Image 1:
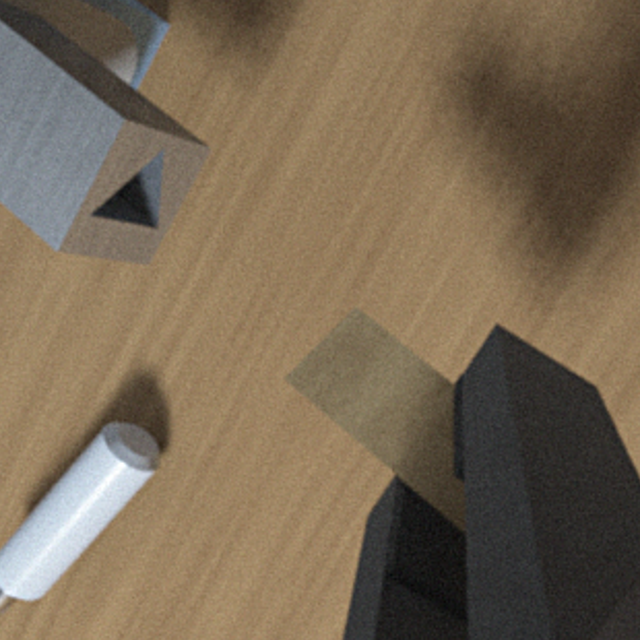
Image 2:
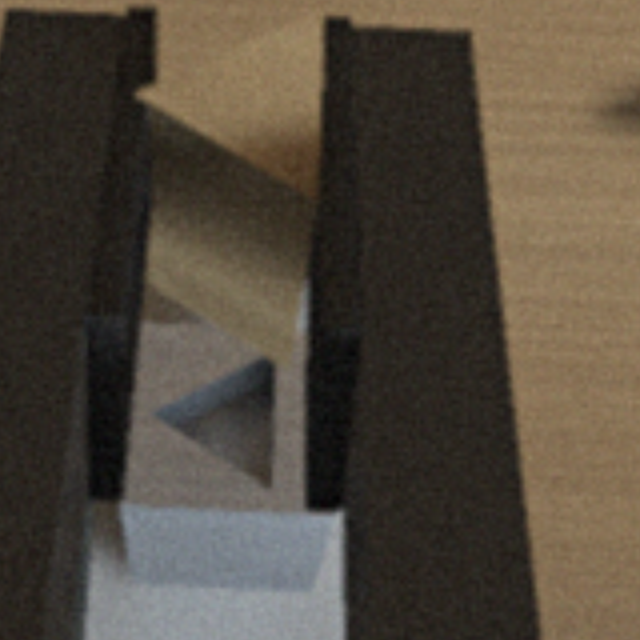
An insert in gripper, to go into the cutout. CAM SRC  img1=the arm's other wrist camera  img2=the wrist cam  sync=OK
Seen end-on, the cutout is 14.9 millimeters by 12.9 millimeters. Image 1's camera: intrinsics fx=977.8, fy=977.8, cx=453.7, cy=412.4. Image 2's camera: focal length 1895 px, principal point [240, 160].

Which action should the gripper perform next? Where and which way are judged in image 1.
It's lined up and straight, so slide it straight in.
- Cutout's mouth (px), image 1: [137, 198]
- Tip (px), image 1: [325, 354]
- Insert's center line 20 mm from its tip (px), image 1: [432, 442]
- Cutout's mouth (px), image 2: [232, 417]
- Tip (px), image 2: [244, 287]
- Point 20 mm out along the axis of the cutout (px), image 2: [237, 359]
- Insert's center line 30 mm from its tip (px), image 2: [255, 143]
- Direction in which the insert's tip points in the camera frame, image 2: [-0.02, 0.39, 0.92]
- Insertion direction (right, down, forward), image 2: [-0.02, 0.39, 0.92]
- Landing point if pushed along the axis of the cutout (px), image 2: [234, 416]
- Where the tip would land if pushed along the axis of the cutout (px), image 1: [137, 199]
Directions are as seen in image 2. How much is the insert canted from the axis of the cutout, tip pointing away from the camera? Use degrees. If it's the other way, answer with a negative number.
0
